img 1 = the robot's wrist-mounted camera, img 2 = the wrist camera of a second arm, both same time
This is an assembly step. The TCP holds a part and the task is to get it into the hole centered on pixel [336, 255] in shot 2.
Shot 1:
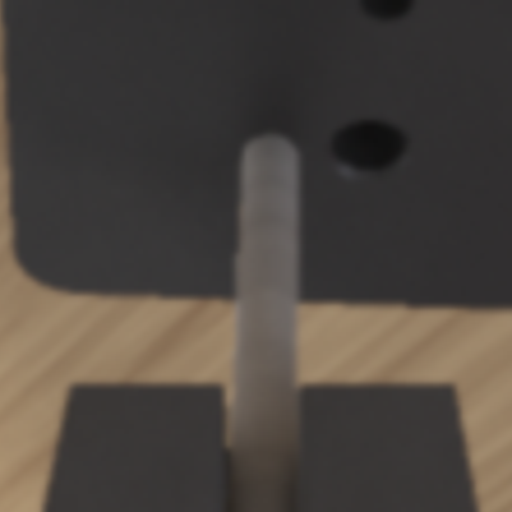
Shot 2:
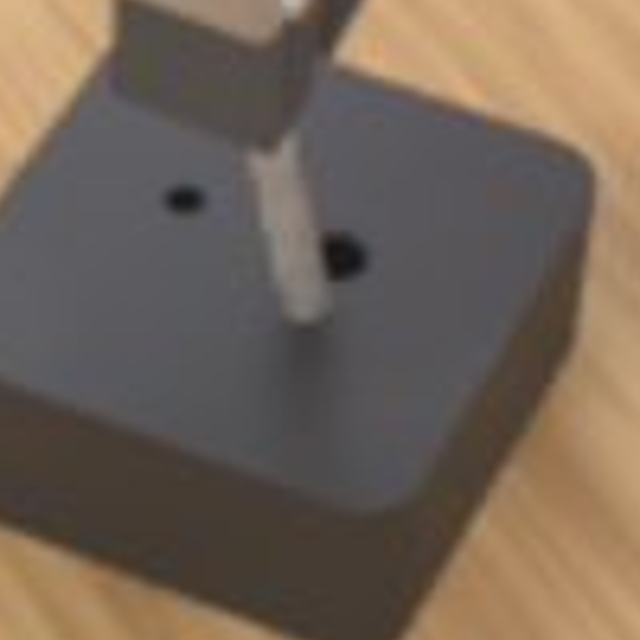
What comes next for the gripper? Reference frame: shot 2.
Swing the part's rear end 12° to the right and 4° nearer to the camera, pivoting on its tip. Shift the part 2.6 mm to the right and 7.6 mm further from the camera. Then guide it straight in.
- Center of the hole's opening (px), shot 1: [369, 150]
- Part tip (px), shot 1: [270, 157]
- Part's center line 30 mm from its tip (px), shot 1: [264, 438]
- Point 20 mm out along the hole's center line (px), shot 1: [379, 365]
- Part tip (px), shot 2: [307, 305]
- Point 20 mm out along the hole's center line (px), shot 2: [343, 102]
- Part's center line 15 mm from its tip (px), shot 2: [280, 186]
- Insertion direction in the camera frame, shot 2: [-0.05, 0.56, 0.83]
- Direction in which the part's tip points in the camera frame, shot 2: [0.15, 0.61, 0.78]
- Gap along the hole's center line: 0.6 mm
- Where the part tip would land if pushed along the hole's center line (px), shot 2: [307, 310]
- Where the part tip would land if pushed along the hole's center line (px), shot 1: [270, 152]
